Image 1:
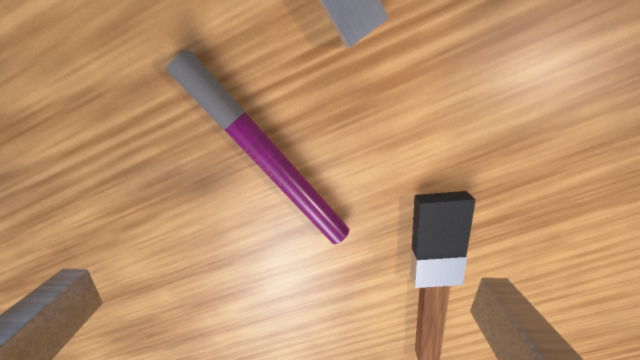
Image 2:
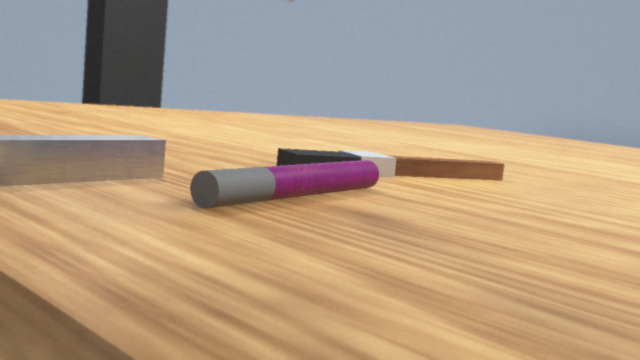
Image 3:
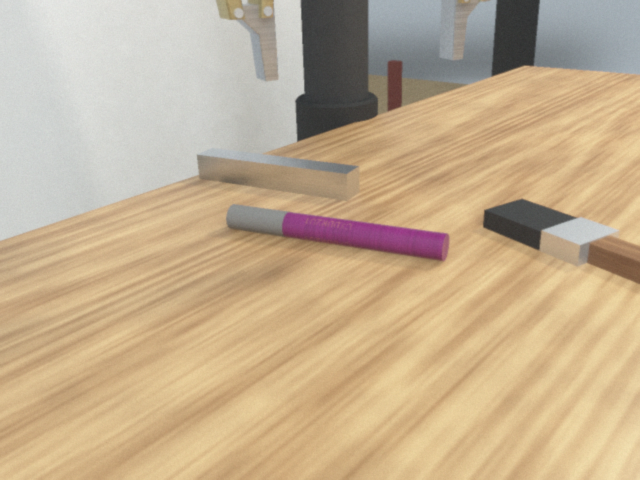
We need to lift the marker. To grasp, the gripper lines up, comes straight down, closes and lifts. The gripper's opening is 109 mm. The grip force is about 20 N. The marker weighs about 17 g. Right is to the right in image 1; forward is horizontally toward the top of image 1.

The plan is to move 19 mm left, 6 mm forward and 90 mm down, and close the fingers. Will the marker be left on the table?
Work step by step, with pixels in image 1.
Open fingertips: (179, 158) and (365, 162)
Their height above the table: 13 mm
Way in: clear.
The fingers overlap it by 3 mm from their tips.
They meet a corner or a slope.
That's too steep for friction to hold.
Answer: Yes.
